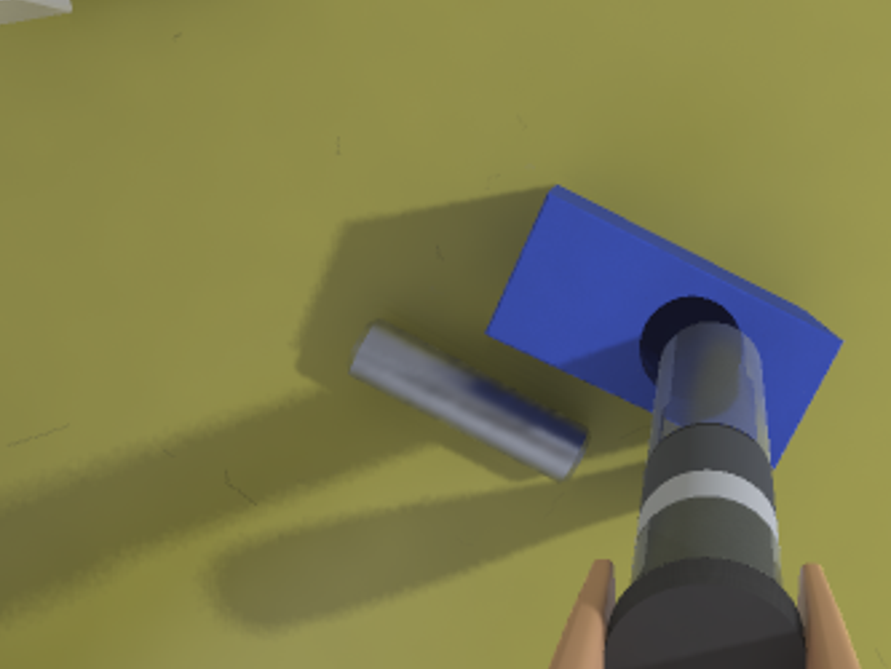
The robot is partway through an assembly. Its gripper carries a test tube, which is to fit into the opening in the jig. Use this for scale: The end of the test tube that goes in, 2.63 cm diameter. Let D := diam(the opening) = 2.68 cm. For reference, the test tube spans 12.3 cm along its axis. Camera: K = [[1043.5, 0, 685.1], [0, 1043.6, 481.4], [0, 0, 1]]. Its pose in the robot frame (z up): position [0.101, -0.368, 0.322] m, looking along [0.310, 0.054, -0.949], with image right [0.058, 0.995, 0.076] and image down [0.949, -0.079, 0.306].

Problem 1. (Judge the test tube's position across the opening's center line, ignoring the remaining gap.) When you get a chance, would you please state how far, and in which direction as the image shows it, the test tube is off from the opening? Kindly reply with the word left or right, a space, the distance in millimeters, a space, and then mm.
right 4.8 mm

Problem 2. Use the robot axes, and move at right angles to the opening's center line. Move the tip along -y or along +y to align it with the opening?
-y

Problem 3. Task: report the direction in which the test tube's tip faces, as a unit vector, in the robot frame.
[-0.17, 0.11, -0.98]

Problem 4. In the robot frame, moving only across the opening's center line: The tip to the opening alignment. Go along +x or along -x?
-x

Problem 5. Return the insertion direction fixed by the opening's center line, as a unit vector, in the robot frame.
[0.00, 0.00, -1.00]

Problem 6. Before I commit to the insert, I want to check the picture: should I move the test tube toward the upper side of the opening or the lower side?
Move it toward the upper side in the picture.

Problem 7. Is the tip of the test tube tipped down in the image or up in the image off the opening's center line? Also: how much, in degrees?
10.3° up

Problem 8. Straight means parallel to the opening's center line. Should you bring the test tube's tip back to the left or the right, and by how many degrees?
The left, 5.9°

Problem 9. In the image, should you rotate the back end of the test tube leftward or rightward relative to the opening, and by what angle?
Rightward, 5.9°
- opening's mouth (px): x=691, y=348
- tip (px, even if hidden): x=710, y=369
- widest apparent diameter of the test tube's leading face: 92 px
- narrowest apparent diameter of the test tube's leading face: 85 px
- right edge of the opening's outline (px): x=742, y=347
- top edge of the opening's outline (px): x=691, y=296
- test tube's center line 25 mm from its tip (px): x=709, y=409
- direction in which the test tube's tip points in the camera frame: [0.03, -0.47, 0.88]
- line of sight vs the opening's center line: 11.5°

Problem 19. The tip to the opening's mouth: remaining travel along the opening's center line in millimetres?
Hard to tell when looking along the axis: probably 0 to 19 mm. A look from the side would help.
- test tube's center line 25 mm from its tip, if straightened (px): x=720, y=391
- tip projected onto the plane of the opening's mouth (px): x=709, y=367
